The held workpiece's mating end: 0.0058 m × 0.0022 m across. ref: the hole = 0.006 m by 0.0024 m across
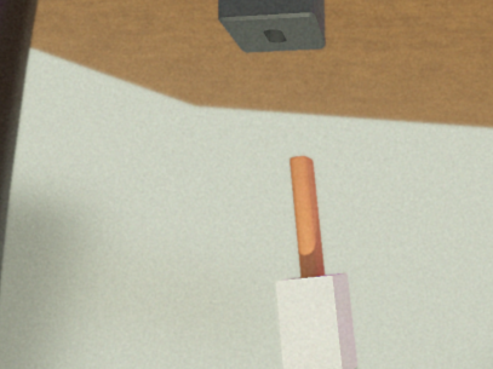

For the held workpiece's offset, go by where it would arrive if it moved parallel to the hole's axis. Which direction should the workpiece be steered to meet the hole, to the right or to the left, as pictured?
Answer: It should be steered to the left.
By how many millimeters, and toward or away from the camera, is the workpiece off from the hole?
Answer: 2.4 mm toward the camera.
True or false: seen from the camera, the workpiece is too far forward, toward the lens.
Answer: True
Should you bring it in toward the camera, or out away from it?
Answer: Out away from it
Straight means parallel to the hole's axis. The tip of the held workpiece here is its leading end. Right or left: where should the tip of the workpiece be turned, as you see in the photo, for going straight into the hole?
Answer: right
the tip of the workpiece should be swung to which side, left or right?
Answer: right
